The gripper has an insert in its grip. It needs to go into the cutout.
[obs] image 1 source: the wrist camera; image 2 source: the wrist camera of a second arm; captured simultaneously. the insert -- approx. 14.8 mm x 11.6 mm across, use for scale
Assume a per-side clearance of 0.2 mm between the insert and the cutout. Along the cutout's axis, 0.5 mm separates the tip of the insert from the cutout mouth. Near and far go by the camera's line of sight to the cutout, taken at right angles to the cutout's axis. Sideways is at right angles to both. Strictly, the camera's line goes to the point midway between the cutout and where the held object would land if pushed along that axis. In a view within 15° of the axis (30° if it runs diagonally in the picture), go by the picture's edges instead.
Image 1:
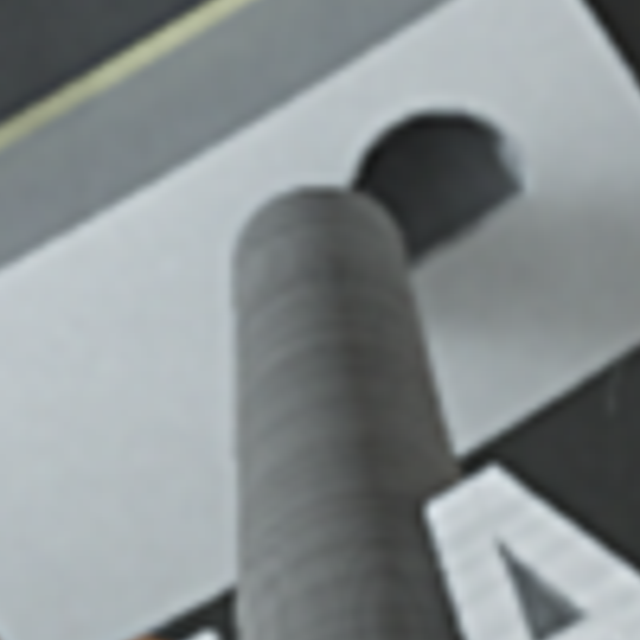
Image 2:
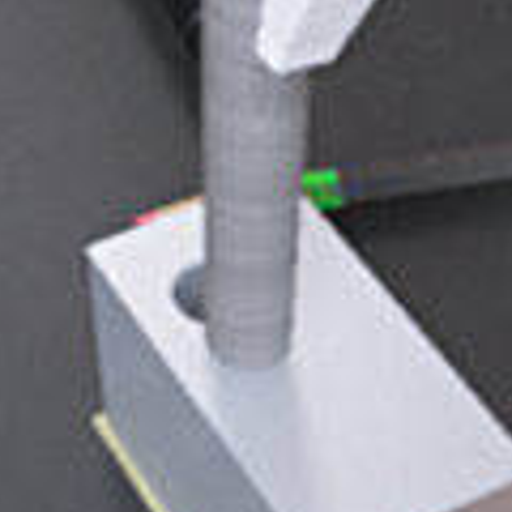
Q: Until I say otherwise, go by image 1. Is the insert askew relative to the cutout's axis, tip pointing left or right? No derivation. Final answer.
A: Right
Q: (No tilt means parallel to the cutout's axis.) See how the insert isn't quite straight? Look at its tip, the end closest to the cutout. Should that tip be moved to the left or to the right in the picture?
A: Left
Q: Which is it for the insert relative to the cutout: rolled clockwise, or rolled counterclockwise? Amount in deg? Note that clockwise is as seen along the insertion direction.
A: 0°
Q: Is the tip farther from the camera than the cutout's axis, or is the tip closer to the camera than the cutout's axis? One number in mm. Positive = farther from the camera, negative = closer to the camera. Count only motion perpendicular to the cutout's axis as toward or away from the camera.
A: 1.3
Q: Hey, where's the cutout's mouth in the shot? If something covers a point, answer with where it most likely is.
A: (439, 193)
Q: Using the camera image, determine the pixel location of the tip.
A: (317, 259)
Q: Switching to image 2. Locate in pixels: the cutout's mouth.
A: (219, 289)
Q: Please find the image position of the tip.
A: (249, 336)
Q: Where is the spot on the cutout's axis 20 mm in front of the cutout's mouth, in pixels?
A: (216, 198)
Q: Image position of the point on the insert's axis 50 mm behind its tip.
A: (257, 99)
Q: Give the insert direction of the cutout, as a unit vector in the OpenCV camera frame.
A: [0.04, 0.62, 0.79]
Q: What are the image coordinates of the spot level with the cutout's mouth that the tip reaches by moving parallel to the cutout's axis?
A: (249, 338)
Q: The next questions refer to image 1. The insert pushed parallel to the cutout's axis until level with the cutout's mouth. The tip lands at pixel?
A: (316, 257)
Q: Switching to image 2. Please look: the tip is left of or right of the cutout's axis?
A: Right
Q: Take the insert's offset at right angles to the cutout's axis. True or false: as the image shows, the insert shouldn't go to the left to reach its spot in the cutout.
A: False
